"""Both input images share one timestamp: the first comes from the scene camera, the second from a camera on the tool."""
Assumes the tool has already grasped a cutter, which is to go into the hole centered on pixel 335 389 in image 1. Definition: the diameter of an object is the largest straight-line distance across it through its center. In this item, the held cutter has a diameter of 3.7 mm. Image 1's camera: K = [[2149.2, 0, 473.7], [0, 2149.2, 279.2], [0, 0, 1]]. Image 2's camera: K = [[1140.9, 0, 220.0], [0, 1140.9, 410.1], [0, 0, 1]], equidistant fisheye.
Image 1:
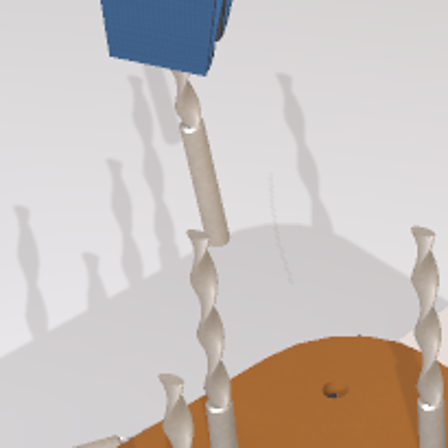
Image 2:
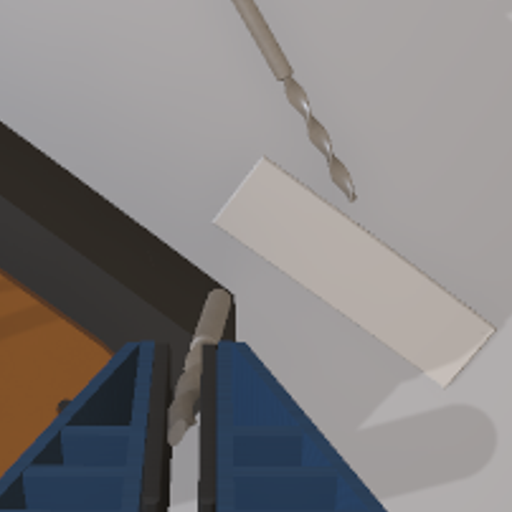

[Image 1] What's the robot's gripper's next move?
Tilt the cutter's back end 5 deg to the right and 4 deg further from the camera, pivoting on its leading end. Shift the cutter 15 mm to the right and 30 mm nearer to the camera. Then guide it straight in.
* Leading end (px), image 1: (218, 240)
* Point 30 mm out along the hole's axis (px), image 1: (321, 221)
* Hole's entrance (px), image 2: (67, 409)
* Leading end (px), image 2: (219, 299)
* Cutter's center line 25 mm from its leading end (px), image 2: (202, 354)
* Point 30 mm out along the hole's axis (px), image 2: (43, 500)
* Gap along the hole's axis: 7 mm
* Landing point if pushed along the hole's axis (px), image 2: (219, 285)
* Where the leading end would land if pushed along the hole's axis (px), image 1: (222, 275)

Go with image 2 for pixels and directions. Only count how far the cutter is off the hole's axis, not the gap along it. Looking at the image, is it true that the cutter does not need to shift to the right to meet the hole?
Yes

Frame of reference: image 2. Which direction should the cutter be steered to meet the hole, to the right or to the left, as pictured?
It should be steered to the left.
